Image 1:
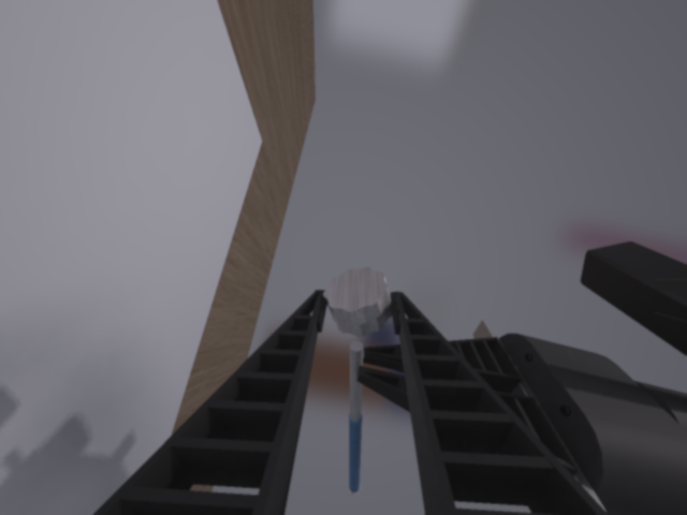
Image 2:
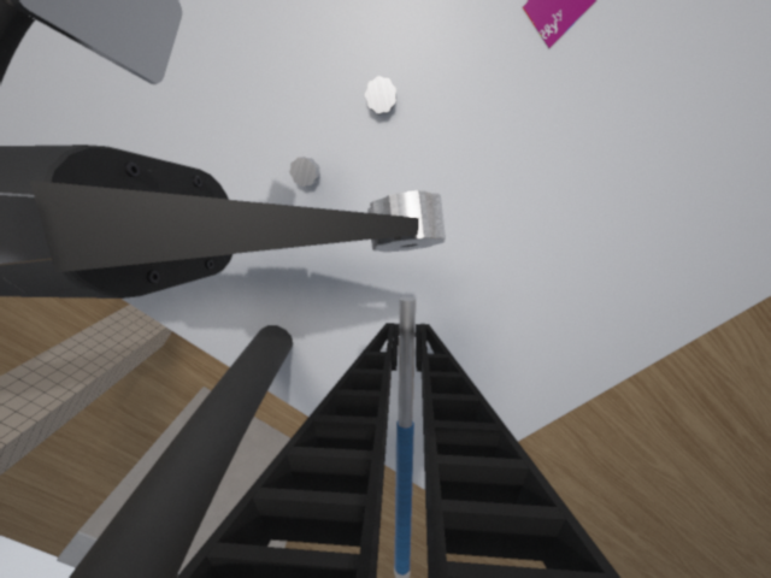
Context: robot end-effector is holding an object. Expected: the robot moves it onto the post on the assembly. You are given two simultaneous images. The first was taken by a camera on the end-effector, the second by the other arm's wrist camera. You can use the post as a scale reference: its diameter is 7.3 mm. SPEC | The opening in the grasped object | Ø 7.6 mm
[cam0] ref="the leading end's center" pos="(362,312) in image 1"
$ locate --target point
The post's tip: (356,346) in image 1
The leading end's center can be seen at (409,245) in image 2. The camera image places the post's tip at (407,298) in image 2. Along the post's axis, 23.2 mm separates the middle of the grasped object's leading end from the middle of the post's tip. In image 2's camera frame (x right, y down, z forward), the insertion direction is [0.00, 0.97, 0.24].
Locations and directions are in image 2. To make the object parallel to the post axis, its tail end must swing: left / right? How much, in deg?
Right, 8 deg
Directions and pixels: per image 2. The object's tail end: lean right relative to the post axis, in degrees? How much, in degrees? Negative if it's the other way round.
-8
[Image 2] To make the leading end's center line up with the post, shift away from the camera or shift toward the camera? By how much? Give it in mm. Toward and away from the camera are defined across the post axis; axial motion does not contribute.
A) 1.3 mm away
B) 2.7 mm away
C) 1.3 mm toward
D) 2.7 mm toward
B
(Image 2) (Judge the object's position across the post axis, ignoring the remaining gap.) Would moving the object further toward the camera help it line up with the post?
No
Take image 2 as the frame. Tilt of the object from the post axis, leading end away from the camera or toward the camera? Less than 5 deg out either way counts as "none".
Toward
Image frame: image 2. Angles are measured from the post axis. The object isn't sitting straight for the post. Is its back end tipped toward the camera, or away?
Away
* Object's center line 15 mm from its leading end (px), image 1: (356,290)
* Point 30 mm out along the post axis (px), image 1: (357,301)
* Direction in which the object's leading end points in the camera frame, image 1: [0.24, 0.79, 0.56]
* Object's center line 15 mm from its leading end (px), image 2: (404,209)
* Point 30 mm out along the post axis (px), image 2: (409,228)
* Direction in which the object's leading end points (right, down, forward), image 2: [0.12, 0.99, 0.01]
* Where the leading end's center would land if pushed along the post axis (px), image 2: (407,300)
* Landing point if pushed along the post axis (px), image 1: (361,346)
